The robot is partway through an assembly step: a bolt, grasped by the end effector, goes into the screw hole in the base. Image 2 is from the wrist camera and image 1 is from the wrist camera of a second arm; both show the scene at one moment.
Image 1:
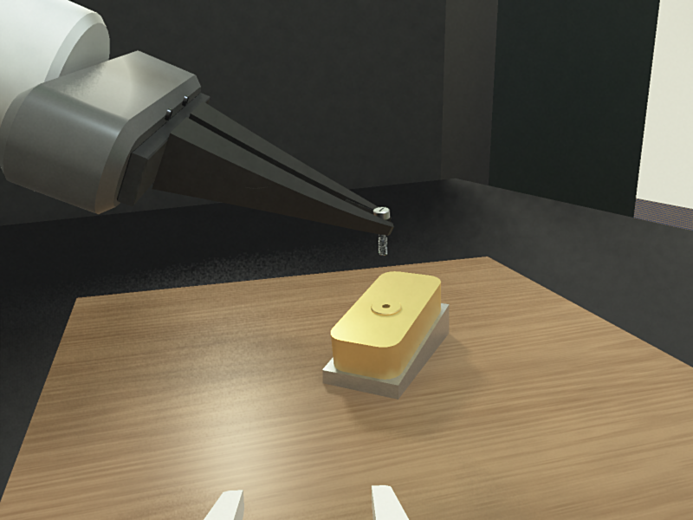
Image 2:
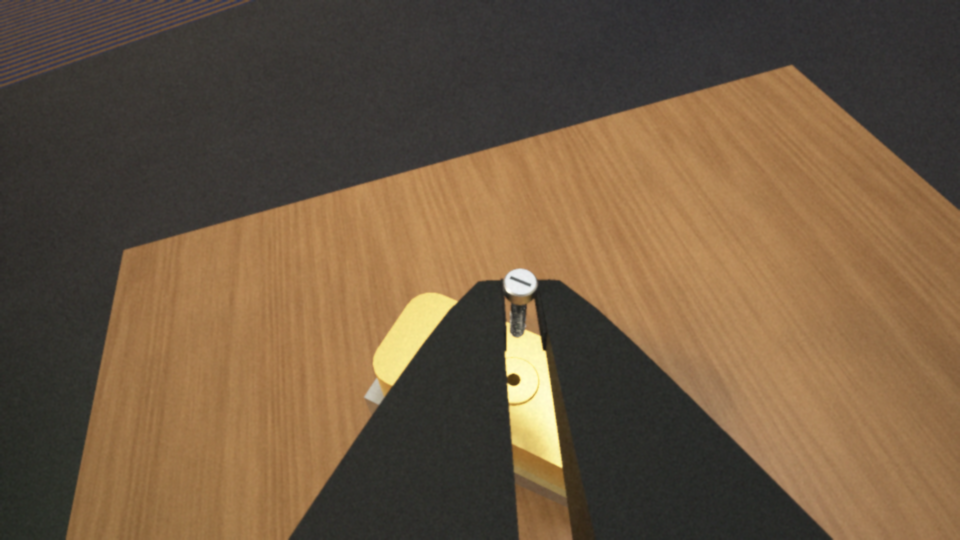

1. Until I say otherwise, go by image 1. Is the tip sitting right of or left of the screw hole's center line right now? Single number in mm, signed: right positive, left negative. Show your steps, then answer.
Tip at (383, 253), screw hole at (386, 306)
Gap along the axis ≈ 28.3 mm
Pushed straight in, it lands at (386, 306)
Its miss has a component of 0.0 px left
Scale that way ≈ 2.02 px/mm
Offset = 0.0 / 2.02 = 0.0 mm
Final answer: 0.0
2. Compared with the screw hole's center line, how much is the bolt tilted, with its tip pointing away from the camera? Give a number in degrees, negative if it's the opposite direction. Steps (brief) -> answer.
If it were straight, the bolt would be seen about 67° from end-on
It's seen about 67° from end-on
Its back end leans 67 - 67 = 0°
Final answer: 0
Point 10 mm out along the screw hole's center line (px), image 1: (385, 288)
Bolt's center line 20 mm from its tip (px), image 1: (381, 214)
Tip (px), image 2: (516, 331)
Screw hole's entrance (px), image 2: (513, 379)
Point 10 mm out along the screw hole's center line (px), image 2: (514, 364)
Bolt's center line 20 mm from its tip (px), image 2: (520, 287)
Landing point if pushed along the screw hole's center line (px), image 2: (513, 379)
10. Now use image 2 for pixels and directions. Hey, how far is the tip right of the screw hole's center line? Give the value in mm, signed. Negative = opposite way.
0.0
